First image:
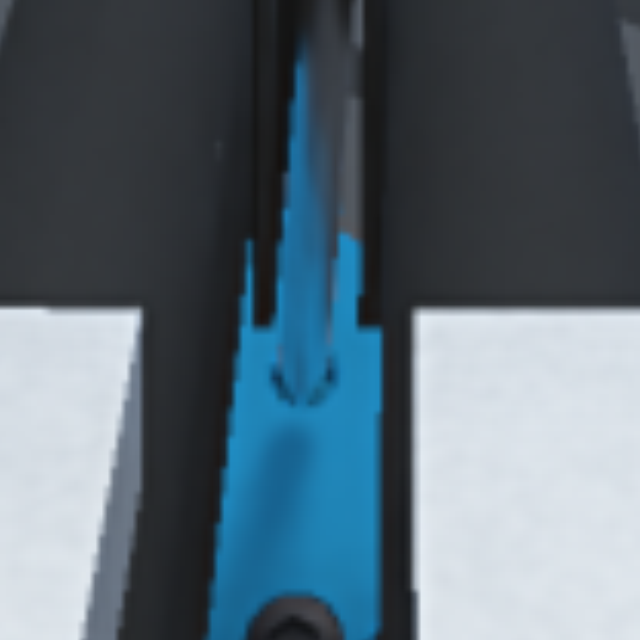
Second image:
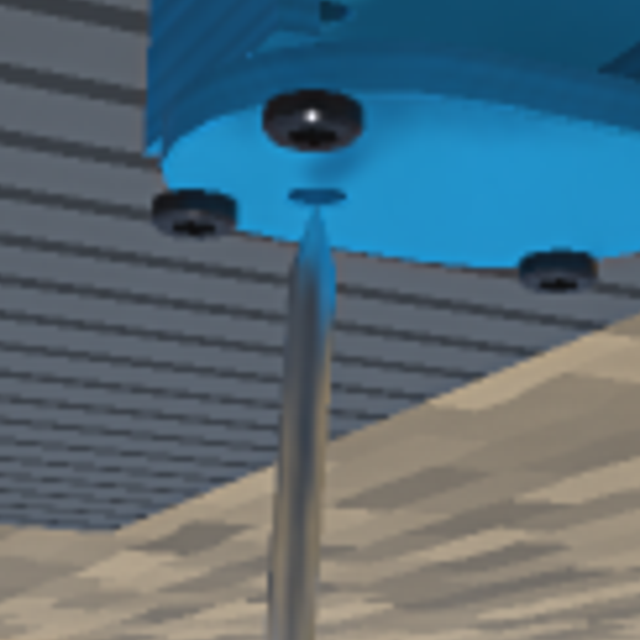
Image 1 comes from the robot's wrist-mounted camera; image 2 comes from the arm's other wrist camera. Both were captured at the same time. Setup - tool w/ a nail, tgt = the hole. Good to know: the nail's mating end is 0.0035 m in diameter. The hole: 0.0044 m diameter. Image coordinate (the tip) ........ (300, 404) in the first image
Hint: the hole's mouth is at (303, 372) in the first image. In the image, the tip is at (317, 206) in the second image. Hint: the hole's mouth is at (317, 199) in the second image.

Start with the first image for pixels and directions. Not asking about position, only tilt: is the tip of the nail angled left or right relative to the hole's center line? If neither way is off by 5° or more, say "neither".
neither

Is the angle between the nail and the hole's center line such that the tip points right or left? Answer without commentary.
Left

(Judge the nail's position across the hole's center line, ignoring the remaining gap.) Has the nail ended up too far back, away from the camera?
No

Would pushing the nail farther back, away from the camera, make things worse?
No
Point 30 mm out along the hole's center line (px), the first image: (298, 112)
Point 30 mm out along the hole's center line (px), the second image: (310, 605)
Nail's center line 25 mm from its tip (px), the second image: (295, 551)
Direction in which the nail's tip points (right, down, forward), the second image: [0.05, -0.97, 0.24]
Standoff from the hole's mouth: 1.6 mm
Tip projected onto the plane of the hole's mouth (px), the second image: (317, 185)
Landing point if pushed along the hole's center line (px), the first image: (301, 416)

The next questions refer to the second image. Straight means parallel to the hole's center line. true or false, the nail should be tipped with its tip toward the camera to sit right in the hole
false

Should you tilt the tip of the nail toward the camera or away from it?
away
